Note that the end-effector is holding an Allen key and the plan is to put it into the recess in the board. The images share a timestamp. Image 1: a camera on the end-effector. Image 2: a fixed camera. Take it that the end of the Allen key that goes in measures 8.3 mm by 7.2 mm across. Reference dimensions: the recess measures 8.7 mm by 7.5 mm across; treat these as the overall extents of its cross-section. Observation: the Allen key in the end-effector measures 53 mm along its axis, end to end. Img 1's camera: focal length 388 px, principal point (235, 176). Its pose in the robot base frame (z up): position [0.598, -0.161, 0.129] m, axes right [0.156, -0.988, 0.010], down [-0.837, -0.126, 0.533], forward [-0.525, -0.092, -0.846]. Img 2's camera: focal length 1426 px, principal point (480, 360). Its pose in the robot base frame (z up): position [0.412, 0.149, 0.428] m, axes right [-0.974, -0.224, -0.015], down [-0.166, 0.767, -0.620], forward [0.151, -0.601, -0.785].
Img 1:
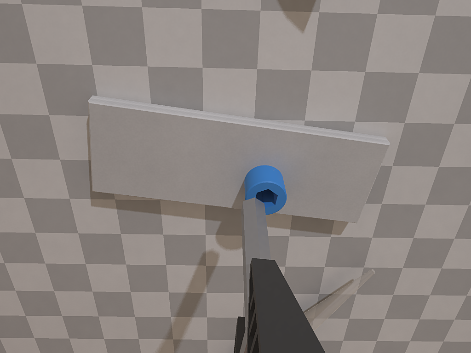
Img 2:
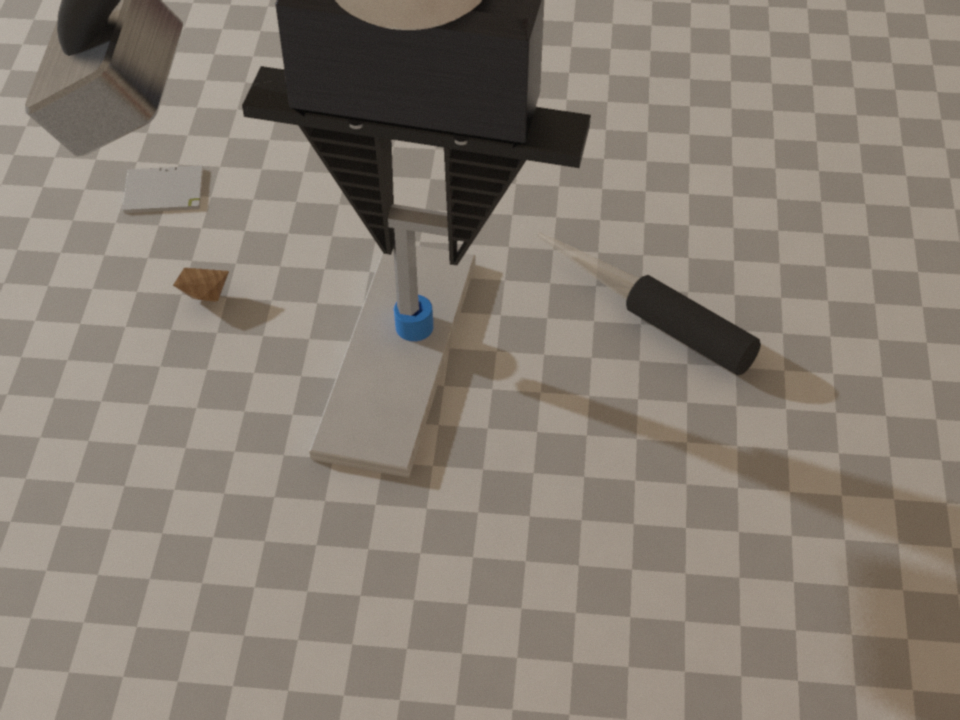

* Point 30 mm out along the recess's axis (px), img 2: (408, 254)
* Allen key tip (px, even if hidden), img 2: (408, 308)
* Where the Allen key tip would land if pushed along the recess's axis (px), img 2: (408, 318)
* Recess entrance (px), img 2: (413, 308)
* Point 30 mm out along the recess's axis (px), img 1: (274, 259)
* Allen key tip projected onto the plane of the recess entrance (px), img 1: (251, 196)
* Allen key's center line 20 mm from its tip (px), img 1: (255, 247)
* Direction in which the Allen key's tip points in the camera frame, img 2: [0.00, 0.62, 0.79]
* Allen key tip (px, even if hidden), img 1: (252, 206)
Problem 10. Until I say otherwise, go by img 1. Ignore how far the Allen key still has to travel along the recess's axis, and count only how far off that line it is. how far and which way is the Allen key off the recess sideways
4.9 mm left
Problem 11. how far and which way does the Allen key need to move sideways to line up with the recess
4.9 mm right
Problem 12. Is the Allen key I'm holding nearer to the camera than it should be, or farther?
It's nearer than it should be.
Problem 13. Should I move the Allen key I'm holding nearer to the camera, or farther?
I should move it farther.
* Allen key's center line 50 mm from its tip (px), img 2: (402, 214)
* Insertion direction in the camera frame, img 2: [0.02, 0.62, 0.78]
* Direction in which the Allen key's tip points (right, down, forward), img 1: [-0.01, -0.55, 0.84]
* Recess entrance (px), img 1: (266, 199)
